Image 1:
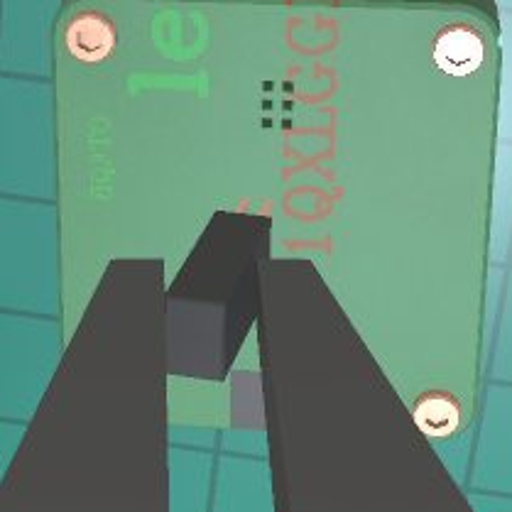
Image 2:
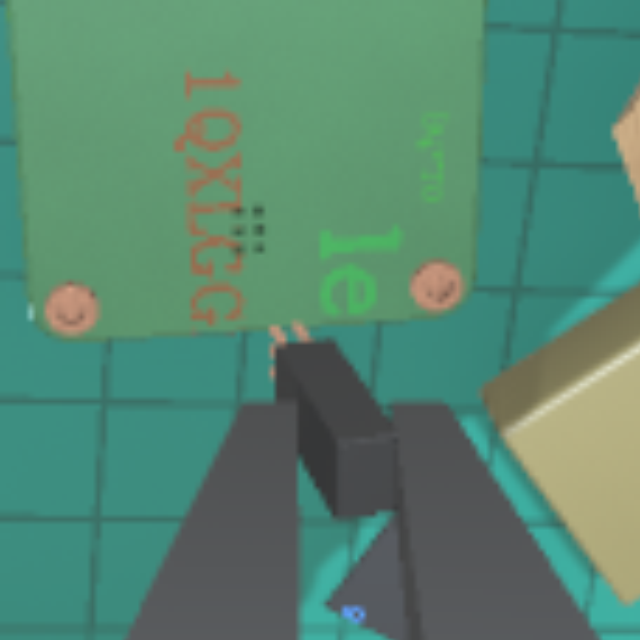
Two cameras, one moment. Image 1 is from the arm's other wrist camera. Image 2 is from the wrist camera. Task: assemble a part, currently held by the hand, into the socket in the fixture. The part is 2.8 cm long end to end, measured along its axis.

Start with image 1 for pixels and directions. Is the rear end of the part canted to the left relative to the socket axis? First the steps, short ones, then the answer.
Tip at (257,223)
20 mm back along its center line: (213,302)
If it were straight, that would be at (242,307)
The difference has a component of 29.2 px to the left
At about 9.94 px/mm, that's 29.2 / 9.94 = 2.9 mm
Its rear end leans asin(2.9 / 20) = 8° that way, so its tip points to the right
Final answer: yes

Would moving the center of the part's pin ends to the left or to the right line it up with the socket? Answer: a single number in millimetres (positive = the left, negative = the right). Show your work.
Tip at (257,223), socket at (277,105)
Gap along the axis ≈ 34.1 mm
Pushed straight in, it lands at (277,109)
Its miss has a component of 1.3 px to the right
Scale that way ≈ 7.85 px/mm
Offset = 1.3 / 7.85 = 0.2 mm
Final answer: 0.2

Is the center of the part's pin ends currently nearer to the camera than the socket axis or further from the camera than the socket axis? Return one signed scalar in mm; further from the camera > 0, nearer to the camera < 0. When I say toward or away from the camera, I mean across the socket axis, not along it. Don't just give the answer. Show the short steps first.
Image 1: tip at (257,223), socket at (277,105)
Image 2: tip at (284,347), socket at (249,231)
Let g be the gap along the axis, d the offset away from image 1's camera, and s the offset to the right in image 1
s ≈ 0.2 mm
In image 1 it looks 13.2 mm out along the axis: 0.37 g + 0.93 d = 13.2
In image 2 it looks 13.1 mm out along the axis: 0.4 g - 0.84 d - 0.36 s = 13.1
Solving: g = 34.2 mm, d = 0.6 mm
Final answer: 0.6

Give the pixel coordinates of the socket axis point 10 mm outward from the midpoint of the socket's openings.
(271,135)

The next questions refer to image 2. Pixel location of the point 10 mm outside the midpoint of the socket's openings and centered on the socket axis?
(258,263)

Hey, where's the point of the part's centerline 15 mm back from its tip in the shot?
(326,413)

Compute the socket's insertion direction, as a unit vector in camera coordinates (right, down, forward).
[-0.13, -0.41, 0.90]

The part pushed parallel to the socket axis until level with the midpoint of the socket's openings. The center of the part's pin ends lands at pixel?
(248,226)

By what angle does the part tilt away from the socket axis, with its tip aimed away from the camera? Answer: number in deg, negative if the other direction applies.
-3

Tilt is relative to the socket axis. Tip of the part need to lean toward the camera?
No
